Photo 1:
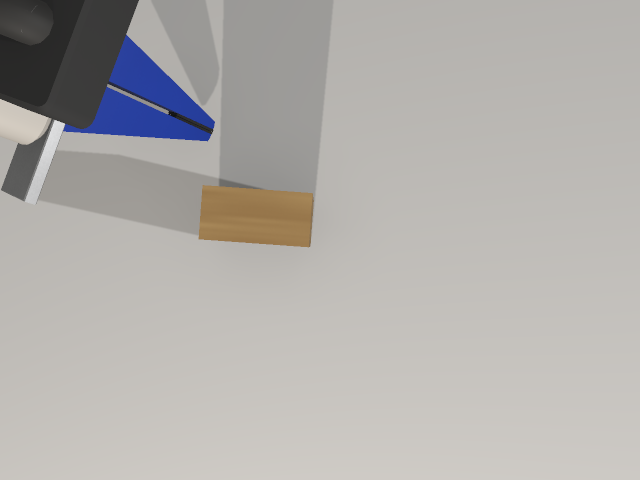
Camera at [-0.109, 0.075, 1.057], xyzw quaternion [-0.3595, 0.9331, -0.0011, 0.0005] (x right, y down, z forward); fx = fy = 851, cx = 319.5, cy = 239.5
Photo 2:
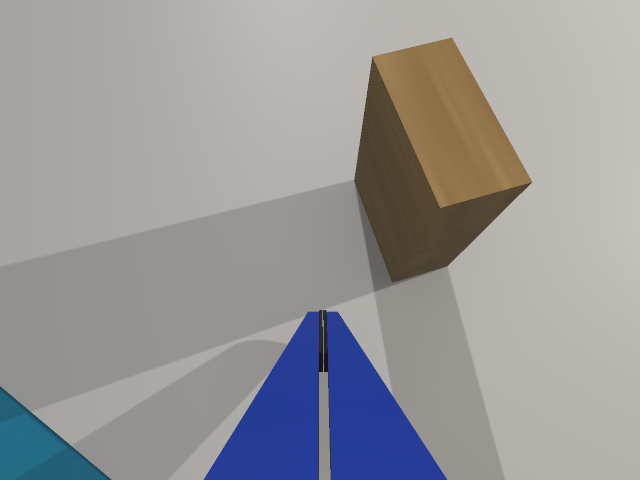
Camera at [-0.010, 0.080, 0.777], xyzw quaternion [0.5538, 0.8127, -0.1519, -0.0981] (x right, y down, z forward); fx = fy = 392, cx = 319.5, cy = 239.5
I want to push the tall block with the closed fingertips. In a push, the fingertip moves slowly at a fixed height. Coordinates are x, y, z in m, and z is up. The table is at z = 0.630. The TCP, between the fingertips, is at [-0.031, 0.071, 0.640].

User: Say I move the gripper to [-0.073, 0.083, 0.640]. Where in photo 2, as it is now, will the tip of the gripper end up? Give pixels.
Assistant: [392, 228]

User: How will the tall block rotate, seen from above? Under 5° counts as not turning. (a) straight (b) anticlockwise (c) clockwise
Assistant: b

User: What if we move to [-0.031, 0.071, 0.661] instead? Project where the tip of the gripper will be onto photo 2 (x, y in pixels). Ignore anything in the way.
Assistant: [322, 306]

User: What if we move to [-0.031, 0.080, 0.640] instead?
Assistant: [345, 330]

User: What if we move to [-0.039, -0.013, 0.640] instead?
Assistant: [127, 219]
